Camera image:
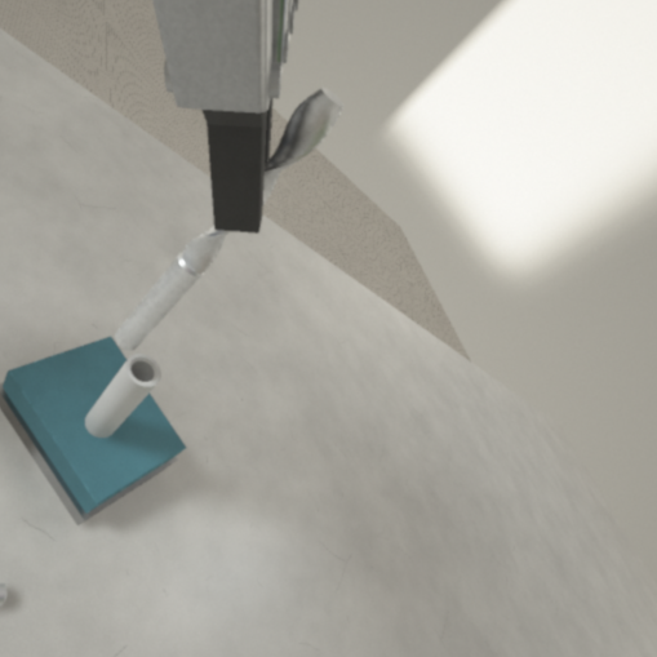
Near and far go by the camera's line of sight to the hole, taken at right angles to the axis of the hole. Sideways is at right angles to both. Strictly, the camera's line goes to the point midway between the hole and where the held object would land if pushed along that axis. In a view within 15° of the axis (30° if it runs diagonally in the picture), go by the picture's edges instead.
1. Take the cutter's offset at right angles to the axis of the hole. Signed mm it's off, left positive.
11.1 mm
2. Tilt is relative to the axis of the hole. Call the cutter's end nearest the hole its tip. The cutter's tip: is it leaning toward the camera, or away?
toward
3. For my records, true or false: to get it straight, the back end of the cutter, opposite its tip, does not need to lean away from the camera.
True
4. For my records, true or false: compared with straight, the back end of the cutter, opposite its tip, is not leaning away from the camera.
False
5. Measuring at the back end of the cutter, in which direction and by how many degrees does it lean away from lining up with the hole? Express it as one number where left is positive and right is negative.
-4°
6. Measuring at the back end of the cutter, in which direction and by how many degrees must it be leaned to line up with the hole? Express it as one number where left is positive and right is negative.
+4°
